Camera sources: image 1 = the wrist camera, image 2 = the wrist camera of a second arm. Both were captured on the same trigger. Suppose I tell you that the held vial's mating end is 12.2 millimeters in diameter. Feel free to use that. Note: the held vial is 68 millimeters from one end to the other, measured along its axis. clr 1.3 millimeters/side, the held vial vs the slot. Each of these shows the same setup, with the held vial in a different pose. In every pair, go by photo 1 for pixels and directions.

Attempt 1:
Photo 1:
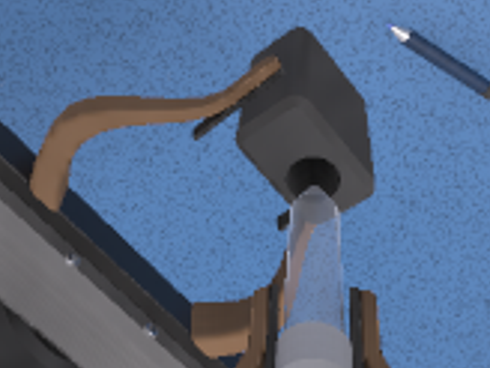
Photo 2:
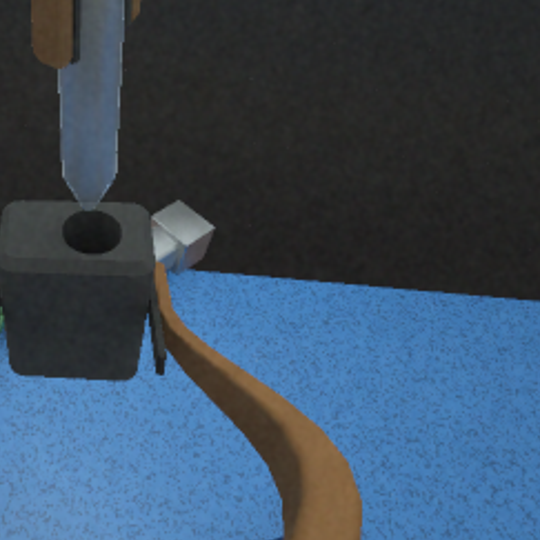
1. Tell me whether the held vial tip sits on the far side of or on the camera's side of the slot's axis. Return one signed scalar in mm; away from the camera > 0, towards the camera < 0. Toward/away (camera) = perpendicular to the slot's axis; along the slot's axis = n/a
-2
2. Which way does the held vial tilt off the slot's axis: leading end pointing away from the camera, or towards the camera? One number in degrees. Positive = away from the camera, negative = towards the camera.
1.7
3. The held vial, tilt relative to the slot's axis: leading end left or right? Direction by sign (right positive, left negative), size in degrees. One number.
-0.2
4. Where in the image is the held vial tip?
(314, 190)
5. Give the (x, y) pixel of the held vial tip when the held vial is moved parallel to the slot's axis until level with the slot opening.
(314, 175)

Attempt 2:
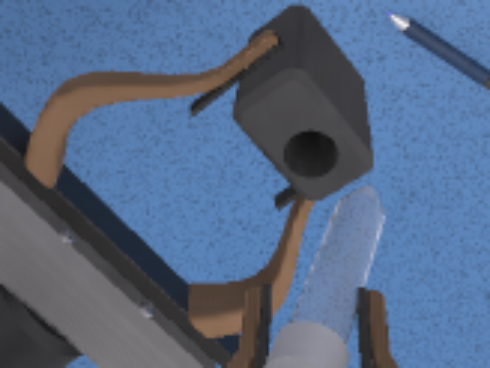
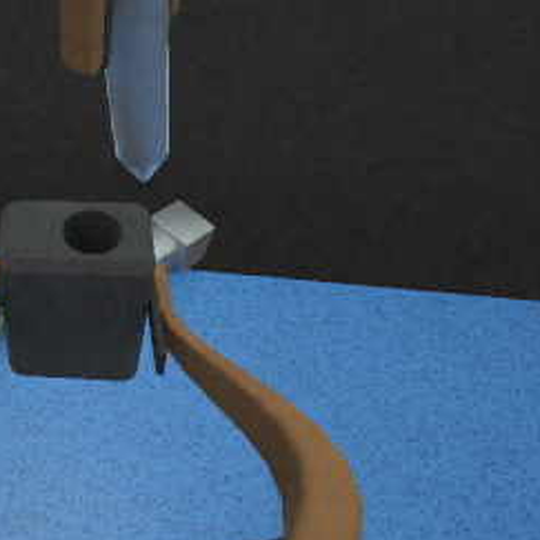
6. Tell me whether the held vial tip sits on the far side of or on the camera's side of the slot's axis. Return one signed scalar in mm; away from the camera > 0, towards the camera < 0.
5
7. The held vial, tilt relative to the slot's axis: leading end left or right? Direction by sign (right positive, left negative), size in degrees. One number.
13.8
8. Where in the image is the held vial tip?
(368, 190)
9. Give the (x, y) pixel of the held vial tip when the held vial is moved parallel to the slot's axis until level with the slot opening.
(366, 169)

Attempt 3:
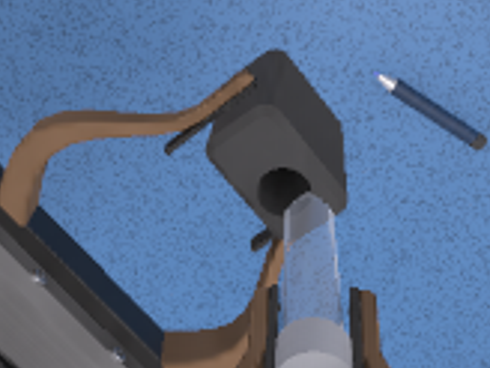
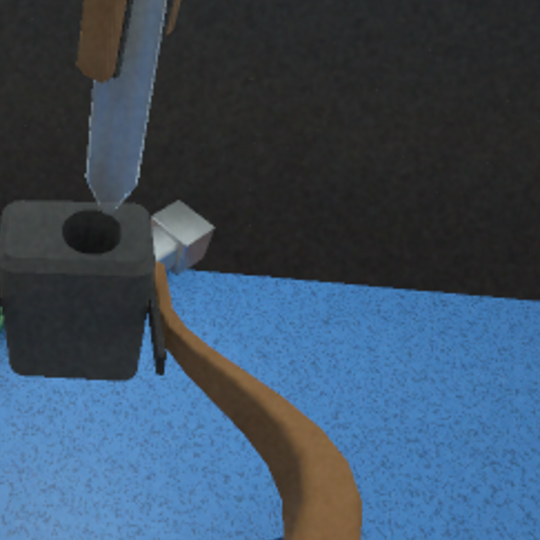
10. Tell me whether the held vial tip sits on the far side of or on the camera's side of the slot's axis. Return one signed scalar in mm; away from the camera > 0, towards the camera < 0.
0
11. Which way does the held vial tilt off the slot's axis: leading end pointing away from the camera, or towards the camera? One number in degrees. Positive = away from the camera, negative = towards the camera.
-1.1
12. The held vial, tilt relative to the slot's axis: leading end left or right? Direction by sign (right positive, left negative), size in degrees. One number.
-1.7
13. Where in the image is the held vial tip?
(308, 197)
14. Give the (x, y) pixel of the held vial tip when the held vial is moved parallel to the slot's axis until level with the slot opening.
(308, 193)

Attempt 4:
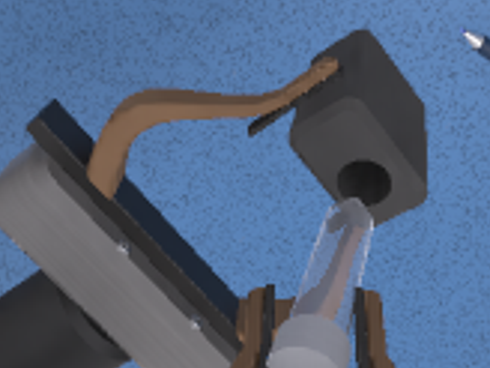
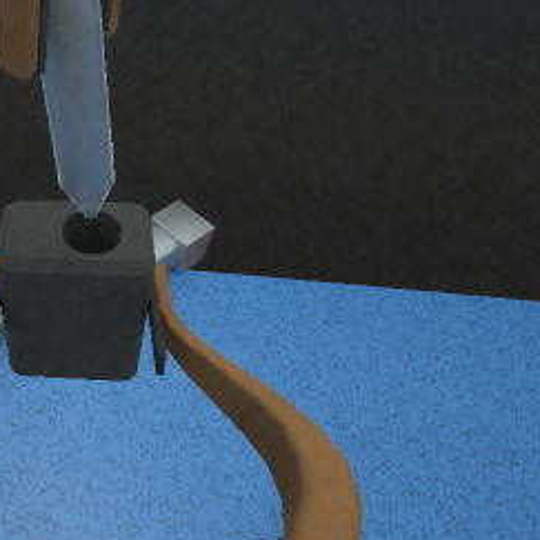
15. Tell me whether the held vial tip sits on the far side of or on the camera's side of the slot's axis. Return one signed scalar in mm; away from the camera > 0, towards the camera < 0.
1
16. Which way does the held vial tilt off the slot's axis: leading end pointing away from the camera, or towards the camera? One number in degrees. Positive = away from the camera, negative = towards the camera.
5.1
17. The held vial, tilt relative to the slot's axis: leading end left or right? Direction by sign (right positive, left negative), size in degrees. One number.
4.3
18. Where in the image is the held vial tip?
(354, 202)
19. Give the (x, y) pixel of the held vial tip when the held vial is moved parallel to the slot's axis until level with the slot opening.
(356, 185)
